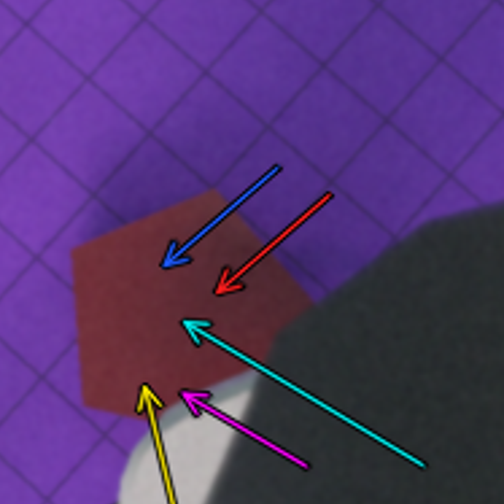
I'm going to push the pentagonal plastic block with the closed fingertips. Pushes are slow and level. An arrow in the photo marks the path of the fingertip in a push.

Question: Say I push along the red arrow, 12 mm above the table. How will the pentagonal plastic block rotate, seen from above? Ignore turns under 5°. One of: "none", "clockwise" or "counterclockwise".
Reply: none
